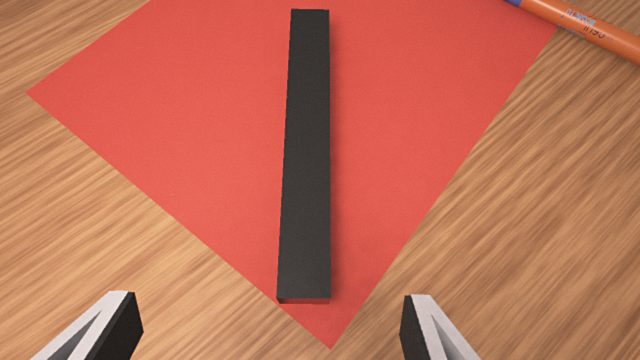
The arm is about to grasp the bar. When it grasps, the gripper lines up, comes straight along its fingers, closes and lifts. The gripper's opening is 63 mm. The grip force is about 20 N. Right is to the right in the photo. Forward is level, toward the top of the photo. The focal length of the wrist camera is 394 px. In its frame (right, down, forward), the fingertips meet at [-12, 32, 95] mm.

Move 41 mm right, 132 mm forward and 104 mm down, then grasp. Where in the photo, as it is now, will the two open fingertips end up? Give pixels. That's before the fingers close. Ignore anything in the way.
[312, 107] and [413, 109]

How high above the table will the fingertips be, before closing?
14 mm

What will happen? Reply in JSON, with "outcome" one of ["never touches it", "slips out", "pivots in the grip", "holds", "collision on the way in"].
{"outcome": "collision on the way in"}

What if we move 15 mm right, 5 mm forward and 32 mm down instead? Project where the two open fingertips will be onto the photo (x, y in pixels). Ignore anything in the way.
[231, 305] and [426, 308]

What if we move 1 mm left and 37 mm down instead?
[180, 324] and [374, 326]

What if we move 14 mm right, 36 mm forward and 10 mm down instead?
[222, 191] and [430, 195]

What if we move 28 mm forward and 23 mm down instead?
[185, 229] and [379, 232]

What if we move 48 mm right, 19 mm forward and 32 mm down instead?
[333, 264] and [520, 267]

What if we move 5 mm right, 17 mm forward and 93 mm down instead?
[235, 294] and [368, 296]
